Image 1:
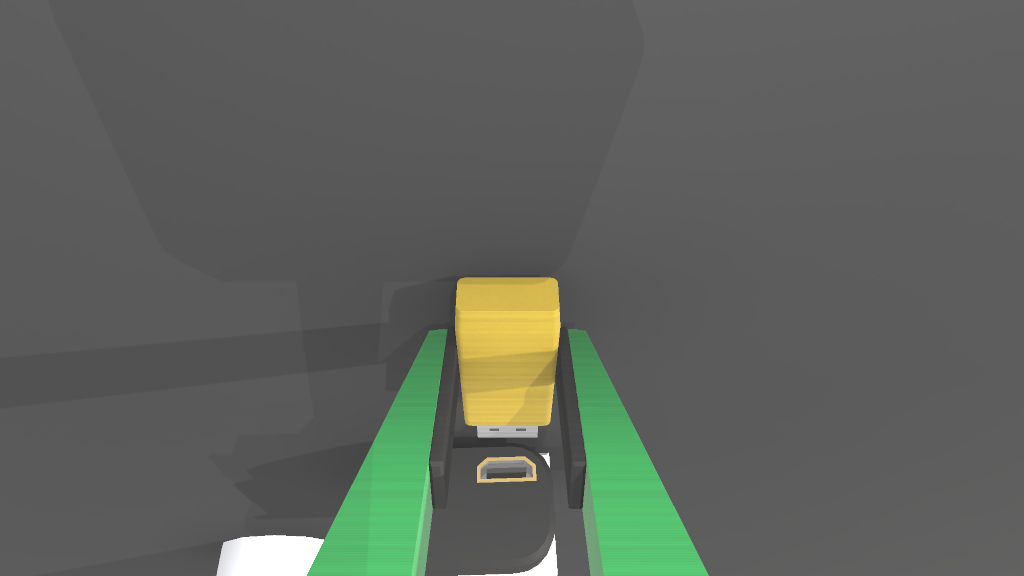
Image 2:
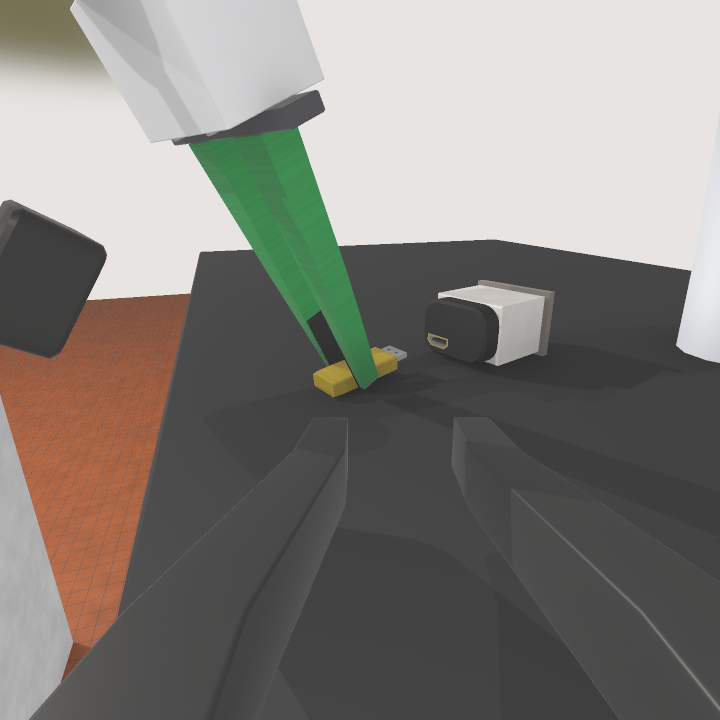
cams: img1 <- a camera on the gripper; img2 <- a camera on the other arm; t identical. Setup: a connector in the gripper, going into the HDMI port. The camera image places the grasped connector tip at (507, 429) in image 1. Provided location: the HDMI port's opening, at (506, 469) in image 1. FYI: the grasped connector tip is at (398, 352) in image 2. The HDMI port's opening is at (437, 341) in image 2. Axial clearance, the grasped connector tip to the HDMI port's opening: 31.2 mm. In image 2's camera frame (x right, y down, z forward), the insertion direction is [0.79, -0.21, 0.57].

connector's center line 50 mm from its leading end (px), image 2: (324, 384)
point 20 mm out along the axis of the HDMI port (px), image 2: (413, 348)

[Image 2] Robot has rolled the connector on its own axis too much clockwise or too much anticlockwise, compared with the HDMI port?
clockwise

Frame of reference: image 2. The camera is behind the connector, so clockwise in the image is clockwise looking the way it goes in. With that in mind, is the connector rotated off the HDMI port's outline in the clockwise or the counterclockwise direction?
It's rotated off in the clockwise direction.
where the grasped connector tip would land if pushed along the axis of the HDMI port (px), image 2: (437, 341)
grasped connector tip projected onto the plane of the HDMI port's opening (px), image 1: (506, 469)
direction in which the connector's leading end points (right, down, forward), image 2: [0.78, -0.33, 0.53]
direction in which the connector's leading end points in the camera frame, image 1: [0.00, 0.64, 0.77]
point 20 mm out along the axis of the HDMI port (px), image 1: (507, 445)

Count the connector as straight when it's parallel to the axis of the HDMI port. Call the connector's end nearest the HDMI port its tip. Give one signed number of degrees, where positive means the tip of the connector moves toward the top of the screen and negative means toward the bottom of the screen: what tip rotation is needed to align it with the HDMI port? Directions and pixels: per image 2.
-7

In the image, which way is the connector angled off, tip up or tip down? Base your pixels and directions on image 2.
Tip up

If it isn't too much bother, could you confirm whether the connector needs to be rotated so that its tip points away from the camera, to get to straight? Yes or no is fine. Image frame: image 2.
Yes
